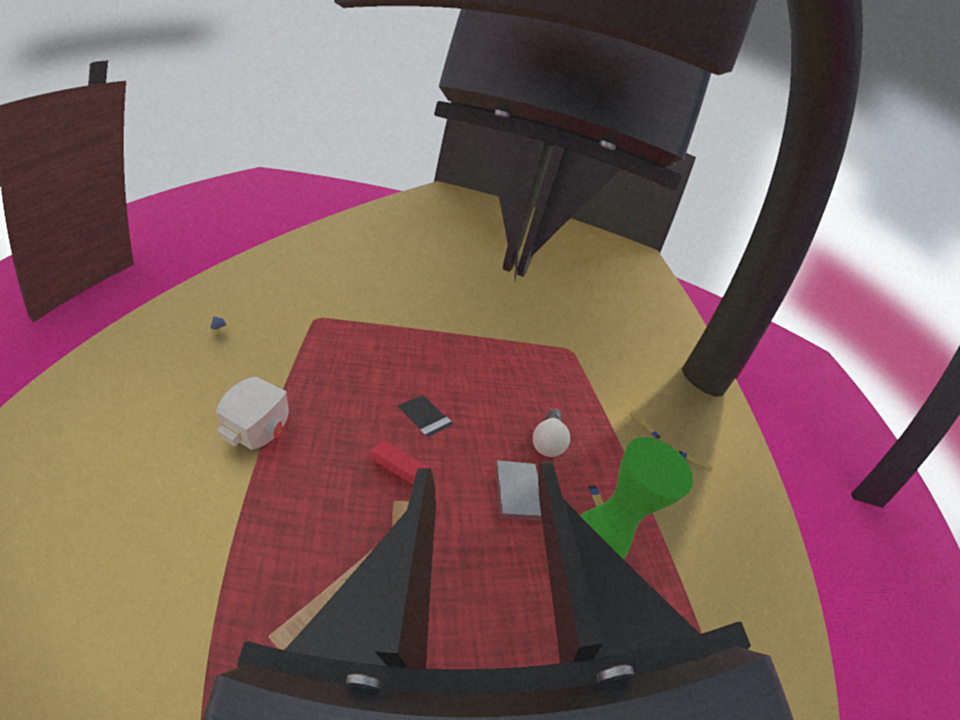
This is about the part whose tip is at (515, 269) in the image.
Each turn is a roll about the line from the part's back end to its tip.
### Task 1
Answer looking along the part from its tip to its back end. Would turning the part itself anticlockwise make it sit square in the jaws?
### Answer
No
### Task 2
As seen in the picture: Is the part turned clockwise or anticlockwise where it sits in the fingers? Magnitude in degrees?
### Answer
15° anticlockwise
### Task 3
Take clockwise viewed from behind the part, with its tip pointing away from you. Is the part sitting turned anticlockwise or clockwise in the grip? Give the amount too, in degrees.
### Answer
15° clockwise
